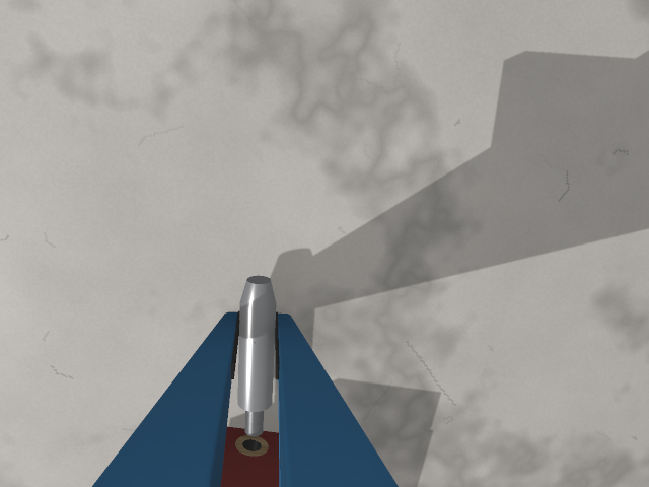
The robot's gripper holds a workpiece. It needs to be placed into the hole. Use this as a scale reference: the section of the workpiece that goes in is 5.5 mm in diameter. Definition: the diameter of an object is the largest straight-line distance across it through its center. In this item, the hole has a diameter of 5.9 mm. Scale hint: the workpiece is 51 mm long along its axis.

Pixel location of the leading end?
(253, 433)

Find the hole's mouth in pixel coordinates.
(251, 445)

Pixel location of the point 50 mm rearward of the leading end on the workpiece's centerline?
(258, 281)

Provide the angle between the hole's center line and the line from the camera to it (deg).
54°

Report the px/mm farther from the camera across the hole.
2.0

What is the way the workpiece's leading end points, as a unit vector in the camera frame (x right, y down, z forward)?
[-0.06, 0.95, 0.30]

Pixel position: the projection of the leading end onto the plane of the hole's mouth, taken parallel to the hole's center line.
(251, 444)

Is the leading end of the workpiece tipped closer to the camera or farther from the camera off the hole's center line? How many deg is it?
Farther, 1°

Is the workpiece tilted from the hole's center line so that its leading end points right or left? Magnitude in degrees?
Right, 8°

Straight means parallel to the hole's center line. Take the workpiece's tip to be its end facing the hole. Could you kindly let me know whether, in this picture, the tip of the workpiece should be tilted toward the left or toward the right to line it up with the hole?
The tip should be tilted toward the left.
